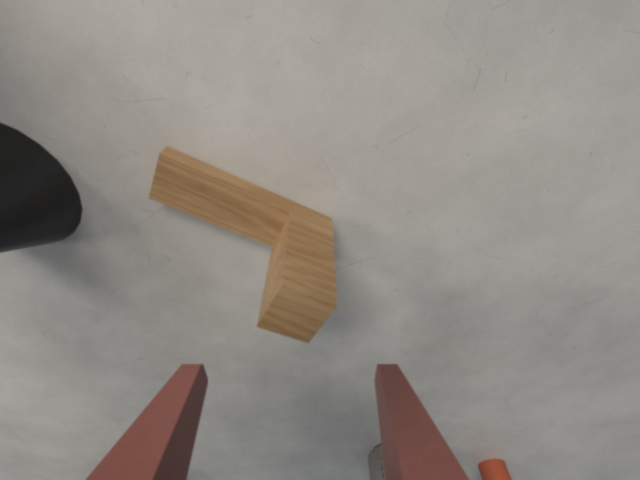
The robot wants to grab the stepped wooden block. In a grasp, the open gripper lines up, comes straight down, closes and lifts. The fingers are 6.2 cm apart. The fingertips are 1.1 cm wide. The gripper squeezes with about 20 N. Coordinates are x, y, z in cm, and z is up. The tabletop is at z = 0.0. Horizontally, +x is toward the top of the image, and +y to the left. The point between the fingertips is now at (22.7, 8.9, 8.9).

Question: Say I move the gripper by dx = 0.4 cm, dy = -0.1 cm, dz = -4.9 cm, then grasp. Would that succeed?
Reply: Yes

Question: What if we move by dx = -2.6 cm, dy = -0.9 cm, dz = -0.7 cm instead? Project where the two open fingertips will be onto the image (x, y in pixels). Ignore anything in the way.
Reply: (243, 392) and (388, 392)

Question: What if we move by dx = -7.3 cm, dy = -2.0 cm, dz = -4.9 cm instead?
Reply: (285, 368) and (386, 368)

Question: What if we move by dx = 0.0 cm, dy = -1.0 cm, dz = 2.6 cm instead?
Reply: (214, 450) and (421, 450)
